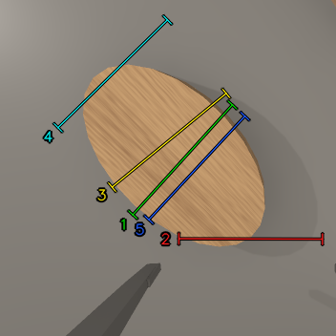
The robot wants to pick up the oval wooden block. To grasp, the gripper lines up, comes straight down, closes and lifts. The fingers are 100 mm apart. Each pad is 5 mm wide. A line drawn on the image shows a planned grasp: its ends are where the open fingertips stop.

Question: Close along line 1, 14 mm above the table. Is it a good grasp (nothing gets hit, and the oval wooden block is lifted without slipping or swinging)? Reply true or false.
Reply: true
